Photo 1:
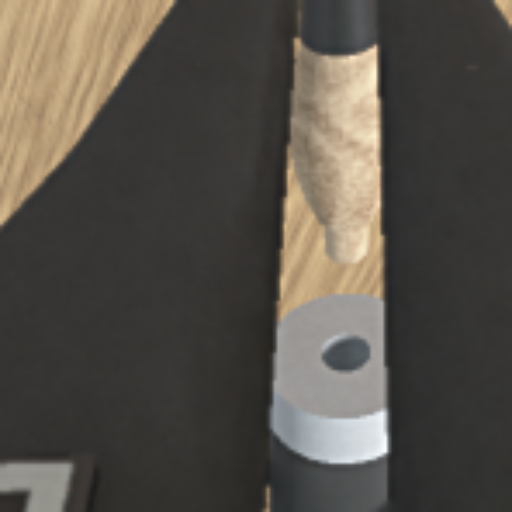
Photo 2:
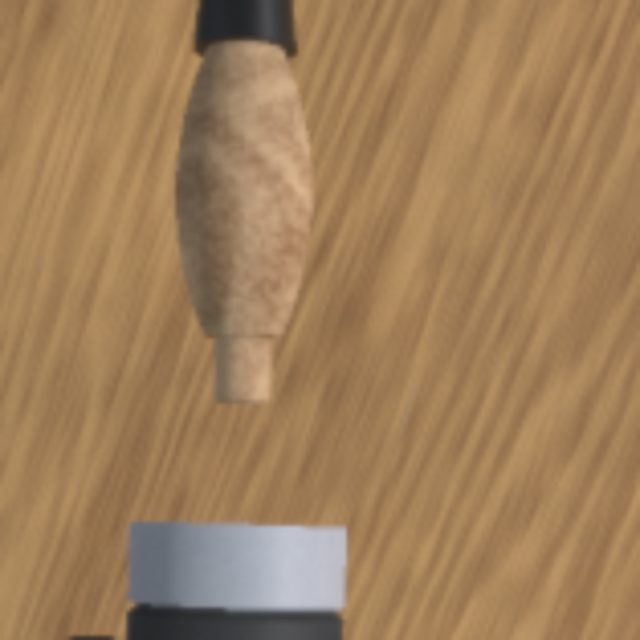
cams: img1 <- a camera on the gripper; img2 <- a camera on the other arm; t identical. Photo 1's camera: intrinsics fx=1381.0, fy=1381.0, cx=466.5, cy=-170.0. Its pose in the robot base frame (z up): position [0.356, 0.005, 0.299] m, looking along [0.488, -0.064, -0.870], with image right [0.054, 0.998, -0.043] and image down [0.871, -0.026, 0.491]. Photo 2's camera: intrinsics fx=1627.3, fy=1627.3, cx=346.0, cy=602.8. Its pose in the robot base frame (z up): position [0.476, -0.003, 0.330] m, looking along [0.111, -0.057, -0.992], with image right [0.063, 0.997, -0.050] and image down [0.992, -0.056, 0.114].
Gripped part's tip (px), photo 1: (346, 248)
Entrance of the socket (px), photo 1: (346, 352)
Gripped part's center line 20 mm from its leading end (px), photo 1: (343, 109)
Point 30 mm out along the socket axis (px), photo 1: (347, 139)
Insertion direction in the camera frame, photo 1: [-0.04, 0.90, 0.42]
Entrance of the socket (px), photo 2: (238, 525)
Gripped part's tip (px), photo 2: (242, 402)
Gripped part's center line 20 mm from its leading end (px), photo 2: (244, 172)
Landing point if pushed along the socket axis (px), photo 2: (238, 525)
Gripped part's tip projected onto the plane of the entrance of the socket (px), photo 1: (346, 321)
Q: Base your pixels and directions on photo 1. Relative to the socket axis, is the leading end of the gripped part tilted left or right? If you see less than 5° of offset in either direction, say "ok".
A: ok
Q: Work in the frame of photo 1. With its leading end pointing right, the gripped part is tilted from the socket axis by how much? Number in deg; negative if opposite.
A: 1.3
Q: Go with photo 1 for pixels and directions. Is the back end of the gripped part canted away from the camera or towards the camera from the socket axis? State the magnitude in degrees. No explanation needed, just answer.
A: 2.2° towards
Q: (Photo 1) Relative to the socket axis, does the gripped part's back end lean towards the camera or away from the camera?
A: Towards
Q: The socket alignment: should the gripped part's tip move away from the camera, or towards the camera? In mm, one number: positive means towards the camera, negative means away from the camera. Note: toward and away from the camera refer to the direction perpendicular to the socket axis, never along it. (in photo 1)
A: 4.9
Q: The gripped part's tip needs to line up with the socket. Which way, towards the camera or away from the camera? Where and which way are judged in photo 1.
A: Towards
